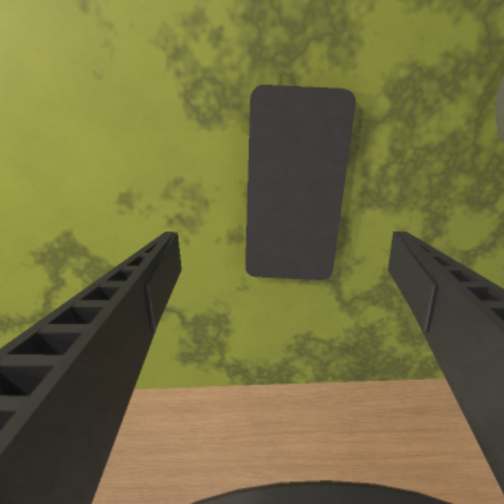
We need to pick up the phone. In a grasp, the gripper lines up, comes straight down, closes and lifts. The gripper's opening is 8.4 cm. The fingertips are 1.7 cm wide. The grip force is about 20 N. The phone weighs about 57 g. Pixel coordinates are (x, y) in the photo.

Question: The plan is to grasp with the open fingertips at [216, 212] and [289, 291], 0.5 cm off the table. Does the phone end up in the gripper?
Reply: No.
